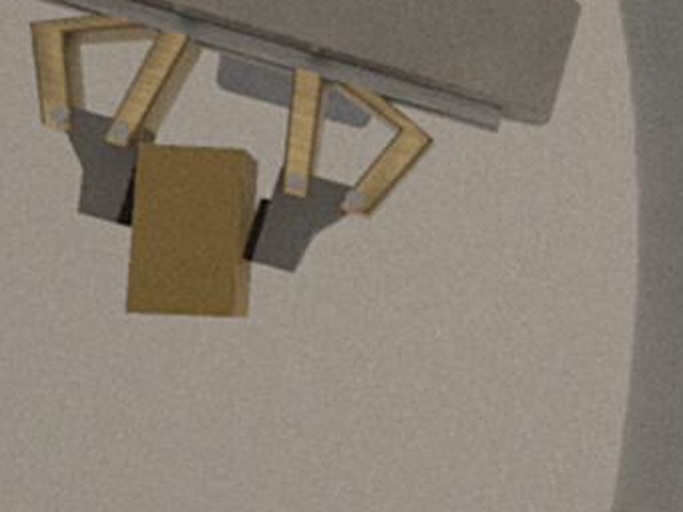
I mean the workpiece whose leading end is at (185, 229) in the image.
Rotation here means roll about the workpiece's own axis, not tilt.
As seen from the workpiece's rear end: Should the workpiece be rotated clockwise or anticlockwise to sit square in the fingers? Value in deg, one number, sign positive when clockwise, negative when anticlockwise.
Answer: -13
